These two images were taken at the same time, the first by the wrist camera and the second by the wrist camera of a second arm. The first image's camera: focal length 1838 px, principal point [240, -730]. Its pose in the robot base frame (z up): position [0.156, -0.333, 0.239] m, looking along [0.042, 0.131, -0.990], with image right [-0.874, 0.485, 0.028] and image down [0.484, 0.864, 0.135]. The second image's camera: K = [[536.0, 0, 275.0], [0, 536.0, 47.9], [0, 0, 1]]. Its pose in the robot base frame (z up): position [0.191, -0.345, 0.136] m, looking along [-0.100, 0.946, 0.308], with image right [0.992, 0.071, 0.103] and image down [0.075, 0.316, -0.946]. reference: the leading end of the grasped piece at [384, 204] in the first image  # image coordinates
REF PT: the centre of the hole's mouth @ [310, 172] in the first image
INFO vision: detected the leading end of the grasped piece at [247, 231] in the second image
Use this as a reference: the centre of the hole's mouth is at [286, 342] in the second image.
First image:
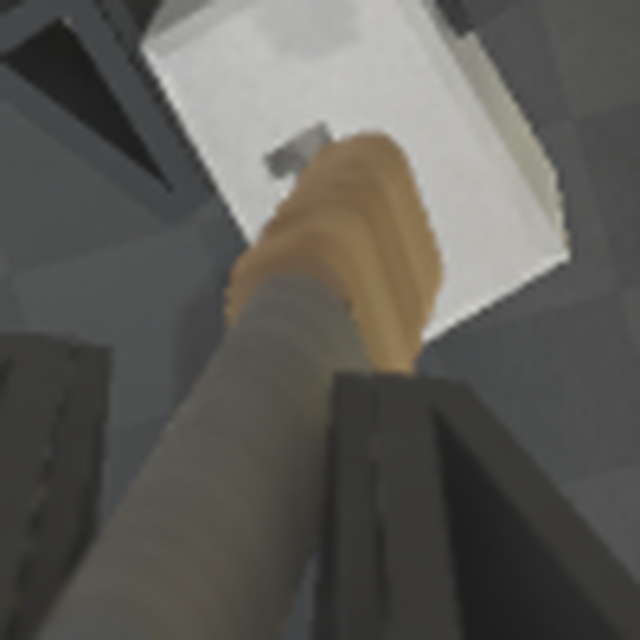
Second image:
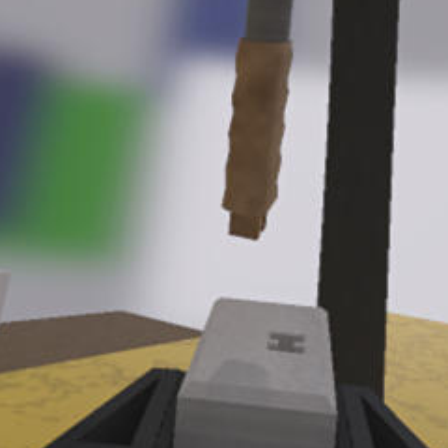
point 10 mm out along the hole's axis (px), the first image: [299, 231]
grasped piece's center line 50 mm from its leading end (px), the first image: [196, 578]
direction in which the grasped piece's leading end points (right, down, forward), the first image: [0.21, 0.22, 0.95]
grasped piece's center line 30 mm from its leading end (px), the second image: [268, 25]
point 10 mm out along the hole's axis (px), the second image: [291, 271]
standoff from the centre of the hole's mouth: 15.1 mm
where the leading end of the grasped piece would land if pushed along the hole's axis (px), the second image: [238, 338]
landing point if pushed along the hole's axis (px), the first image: [390, 118]
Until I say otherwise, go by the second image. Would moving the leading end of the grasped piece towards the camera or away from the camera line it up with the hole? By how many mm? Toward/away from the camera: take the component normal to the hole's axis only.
away, 0.1 mm
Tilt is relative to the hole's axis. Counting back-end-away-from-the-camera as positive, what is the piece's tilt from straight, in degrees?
-8.6 degrees
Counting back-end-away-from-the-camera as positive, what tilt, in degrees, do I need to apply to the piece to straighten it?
8.6 degrees
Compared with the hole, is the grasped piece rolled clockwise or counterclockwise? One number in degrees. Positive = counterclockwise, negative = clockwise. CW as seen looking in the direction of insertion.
-10.5
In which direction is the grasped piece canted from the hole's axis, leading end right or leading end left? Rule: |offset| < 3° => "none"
none
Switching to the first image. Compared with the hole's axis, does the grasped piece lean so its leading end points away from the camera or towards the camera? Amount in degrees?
away, 5.5°
